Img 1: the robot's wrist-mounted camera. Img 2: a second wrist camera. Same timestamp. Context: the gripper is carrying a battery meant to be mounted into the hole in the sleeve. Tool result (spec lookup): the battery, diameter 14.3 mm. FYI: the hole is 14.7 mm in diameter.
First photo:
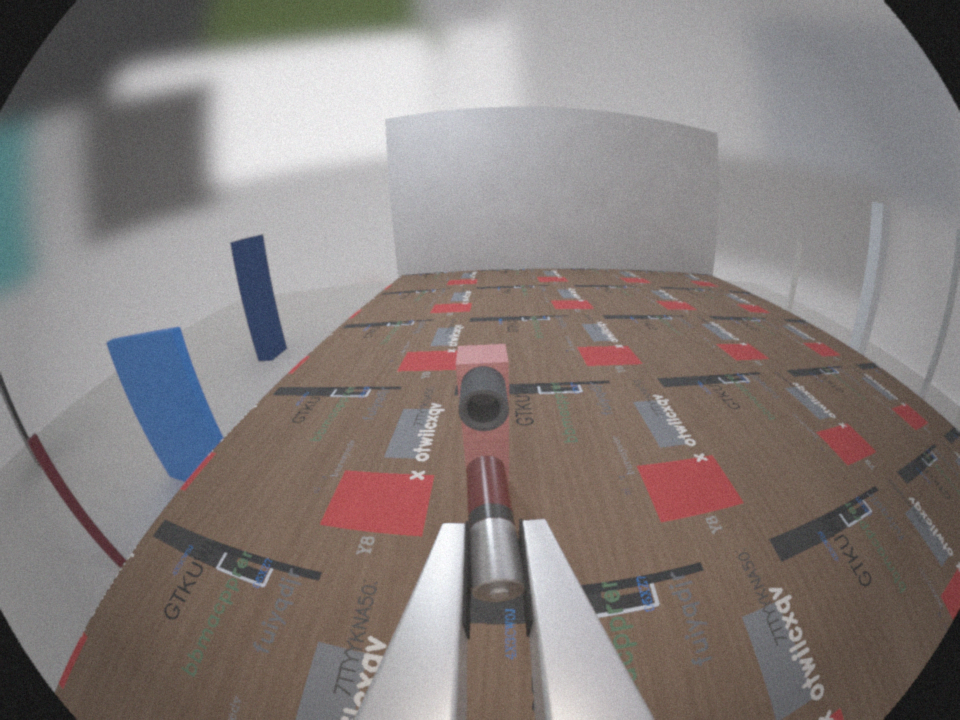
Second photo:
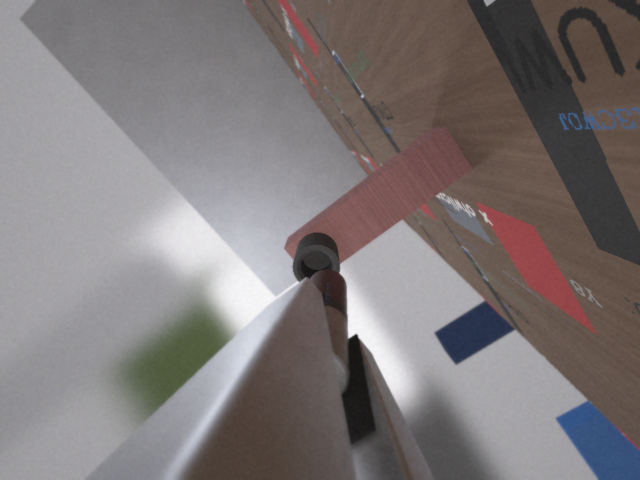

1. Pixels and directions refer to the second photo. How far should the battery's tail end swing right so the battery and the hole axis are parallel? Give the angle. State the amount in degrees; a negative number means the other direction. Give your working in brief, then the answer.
Tip at [327, 287]
10 mm back along its center line: [326, 299]
If it were straight, that would be at [327, 299]
The difference has a component of 1.8 px left
At about 2.97 px/mm, that's 1.8 / 2.97 = 0.6 mm
Its tail end leans asin(0.6 / 10) = 3° that way, so its tip points right
=> 3
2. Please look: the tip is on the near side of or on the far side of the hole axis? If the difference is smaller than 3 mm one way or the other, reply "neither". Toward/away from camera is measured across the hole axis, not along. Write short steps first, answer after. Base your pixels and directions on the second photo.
The second photo: tip at [327, 287], hole at [316, 267]
The first photo: tip at [485, 469], hole at [483, 411]
Let g be the gap along the axis, d the offset away from the second photo's camera, and s the offset to the right in the second photo
s ≈ 4.5 mm
In the second photo it looks 7.0 mm out along the axis: 0.36 g + 0.93 d - 0.04 s = 7.0
In the first photo it looks 21.6 mm out along the axis: 0.56 g - 0.49 d + 0.66 s = 21.6
Solving: g = 29.9 mm, d = -3.9 mm
=> near side
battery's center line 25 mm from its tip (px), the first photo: [491, 522]
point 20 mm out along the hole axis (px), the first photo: [484, 440]
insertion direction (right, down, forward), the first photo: [0.00, -0.43, 0.90]
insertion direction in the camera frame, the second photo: [0.01, -0.28, 0.96]
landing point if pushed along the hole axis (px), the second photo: [326, 260]
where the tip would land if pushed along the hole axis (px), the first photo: [484, 422]
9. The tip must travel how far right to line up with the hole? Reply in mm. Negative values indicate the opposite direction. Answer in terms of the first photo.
-0.2
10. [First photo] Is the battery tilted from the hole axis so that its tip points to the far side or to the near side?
far side
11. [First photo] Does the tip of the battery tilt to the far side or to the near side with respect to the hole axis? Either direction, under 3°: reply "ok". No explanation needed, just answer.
ok
